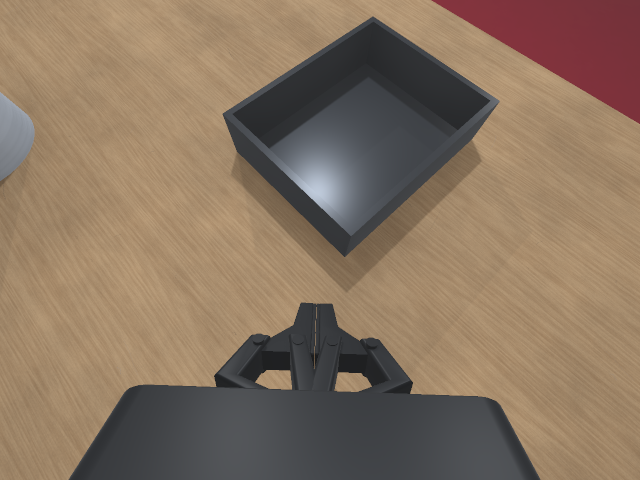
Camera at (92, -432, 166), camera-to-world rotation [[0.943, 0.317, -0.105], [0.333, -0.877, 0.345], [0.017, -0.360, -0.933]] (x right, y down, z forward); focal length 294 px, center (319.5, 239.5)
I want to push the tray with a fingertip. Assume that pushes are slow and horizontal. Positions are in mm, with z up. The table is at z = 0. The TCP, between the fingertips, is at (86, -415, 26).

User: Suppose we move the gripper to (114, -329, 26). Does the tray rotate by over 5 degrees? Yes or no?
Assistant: No
